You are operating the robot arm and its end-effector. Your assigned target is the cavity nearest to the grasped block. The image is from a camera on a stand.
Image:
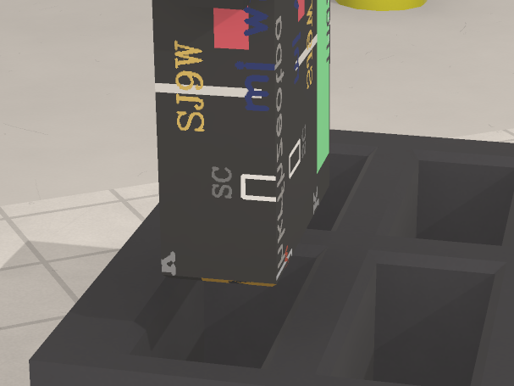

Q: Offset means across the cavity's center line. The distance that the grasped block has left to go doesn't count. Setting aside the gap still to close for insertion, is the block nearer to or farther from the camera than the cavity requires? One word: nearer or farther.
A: farther
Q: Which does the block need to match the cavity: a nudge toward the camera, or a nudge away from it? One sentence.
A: It needs a nudge toward the camera.
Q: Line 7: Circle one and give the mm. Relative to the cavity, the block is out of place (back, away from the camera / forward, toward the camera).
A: Back, away from the camera, 2.5 mm
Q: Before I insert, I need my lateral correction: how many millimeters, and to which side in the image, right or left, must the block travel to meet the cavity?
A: 4.4 mm, left
